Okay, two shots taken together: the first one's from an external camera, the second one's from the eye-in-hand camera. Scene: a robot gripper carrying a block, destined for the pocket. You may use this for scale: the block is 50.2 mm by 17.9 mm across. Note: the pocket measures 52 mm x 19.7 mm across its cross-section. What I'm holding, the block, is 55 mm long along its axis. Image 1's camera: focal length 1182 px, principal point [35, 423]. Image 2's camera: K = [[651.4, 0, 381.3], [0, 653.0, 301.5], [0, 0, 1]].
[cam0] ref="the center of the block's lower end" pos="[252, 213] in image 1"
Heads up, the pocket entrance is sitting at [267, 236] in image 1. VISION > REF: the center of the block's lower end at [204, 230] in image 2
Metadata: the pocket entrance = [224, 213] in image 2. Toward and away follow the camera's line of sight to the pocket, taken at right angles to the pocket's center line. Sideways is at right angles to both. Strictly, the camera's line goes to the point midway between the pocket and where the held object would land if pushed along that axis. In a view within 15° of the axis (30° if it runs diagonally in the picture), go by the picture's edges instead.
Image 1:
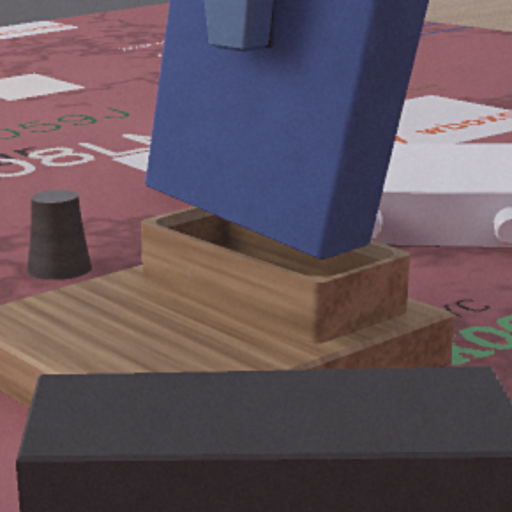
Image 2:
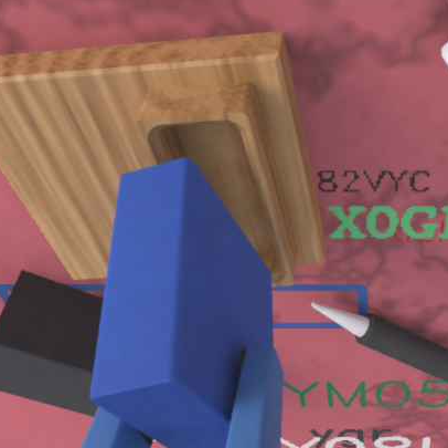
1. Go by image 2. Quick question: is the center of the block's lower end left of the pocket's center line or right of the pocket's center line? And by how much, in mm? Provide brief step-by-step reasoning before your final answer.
Leading end at [204, 230], pocket at [224, 213]
Gap along the axis ≈ 6.1 mm
Pushed straight in, it lands at [208, 214]
Its miss has a component of 15.4 px left
Scale that way ≈ 3.96 px/mm
Offset = 15.4 / 3.96 = 3.9 mm
Answer: 3.9 mm left

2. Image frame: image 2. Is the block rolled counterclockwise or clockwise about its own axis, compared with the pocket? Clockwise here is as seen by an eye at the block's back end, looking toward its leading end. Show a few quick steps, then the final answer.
Across its leading end, its midline runs from [173, 238] to [235, 222]
Matched to the pocket, that would run from [171, 235] to [237, 226]
So it's rolled about 9° counterclockwise
Answer: Counterclockwise

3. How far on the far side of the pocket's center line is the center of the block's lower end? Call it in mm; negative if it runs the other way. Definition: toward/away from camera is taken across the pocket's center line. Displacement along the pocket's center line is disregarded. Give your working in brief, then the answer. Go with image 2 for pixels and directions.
Image 2: leading end at [204, 230], pocket at [224, 213]
Image 1: leading end at [252, 213], pocket at [267, 236]
Let g be the gap along the axis, d the offset away from image 2's camera, and s the offset to the right in image 2
s ≈ -3.9 mm
In image 2 it looks 5.4 mm out along the axis: 0.69 g + 0.72 d + 0.01 s = 5.4
In image 1 it looks 4.9 mm out along the axis: 0.95 g - 0.29 d + 0.09 s = 4.9
Solving: g = 6.1 mm, d = 1.7 mm
Answer: 1.7

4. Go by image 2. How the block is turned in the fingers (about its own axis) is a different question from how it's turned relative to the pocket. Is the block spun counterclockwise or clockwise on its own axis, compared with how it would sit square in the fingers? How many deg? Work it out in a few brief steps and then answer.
Across its leading end, its midline runs from [173, 238] to [235, 222]
Square in the fingers, that would run from [171, 235] to [237, 226]
So it's rolled about 9° counterclockwise
Answer: 9 degrees counterclockwise

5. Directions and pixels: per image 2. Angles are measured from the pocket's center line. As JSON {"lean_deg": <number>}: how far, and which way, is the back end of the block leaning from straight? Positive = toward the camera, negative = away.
{"lean_deg": -5}

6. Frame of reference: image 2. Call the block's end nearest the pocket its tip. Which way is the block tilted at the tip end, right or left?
Left

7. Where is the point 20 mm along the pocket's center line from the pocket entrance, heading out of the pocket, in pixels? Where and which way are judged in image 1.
[268, 145]

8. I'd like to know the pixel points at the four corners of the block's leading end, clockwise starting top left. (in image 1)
[143, 185], [194, 173], [370, 244], [321, 260]

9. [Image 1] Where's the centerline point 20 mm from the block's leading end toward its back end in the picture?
[269, 122]

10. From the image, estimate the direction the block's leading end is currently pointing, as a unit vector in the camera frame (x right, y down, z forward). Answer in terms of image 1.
[-0.08, 0.86, 0.51]

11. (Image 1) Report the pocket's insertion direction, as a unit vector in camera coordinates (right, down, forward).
[0.07, 0.89, 0.44]

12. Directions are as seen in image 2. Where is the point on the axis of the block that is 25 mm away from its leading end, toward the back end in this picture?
[201, 313]

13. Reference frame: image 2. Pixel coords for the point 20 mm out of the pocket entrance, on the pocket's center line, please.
[212, 269]

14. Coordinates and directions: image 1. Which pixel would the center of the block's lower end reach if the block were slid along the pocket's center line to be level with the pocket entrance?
[252, 240]
